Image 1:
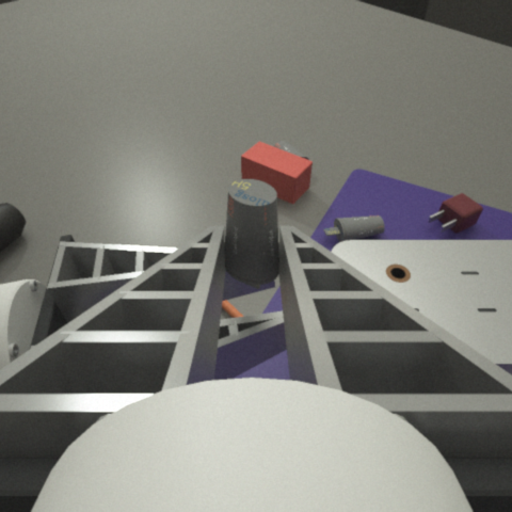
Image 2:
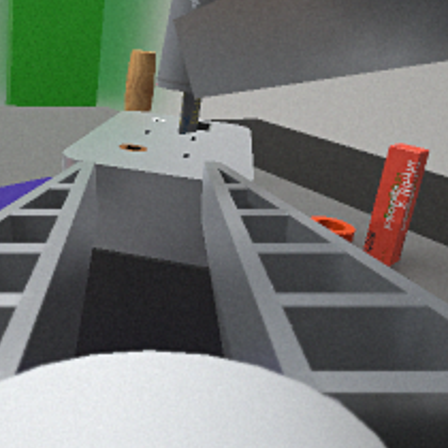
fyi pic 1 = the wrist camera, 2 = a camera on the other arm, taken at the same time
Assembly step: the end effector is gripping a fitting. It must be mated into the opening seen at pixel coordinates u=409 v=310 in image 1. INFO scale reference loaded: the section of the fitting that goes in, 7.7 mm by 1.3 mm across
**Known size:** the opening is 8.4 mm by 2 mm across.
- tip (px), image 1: (251, 284)
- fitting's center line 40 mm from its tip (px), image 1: (252, 206)
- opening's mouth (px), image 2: (186, 155)
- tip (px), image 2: (187, 132)
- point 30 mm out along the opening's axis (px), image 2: (196, 77)
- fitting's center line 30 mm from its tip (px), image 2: (204, 7)
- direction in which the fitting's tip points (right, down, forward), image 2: [-0.11, 0.95, 0.30]
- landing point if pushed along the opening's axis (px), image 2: (176, 216)
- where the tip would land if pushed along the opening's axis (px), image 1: (251, 318)

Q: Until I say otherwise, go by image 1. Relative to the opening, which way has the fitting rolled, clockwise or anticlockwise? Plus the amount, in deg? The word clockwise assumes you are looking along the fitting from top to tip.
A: clockwise, 27°

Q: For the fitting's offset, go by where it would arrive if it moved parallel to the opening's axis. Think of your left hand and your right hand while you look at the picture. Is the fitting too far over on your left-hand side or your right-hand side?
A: It's too far over on the left-hand side.

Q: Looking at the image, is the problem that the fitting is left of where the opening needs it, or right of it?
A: It's left of it.

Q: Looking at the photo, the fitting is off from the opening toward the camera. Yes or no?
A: Yes

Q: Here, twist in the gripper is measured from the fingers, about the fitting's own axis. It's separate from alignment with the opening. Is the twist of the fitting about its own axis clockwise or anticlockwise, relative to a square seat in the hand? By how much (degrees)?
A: clockwise, 27°

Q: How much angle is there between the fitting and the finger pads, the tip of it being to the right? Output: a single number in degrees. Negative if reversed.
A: -1
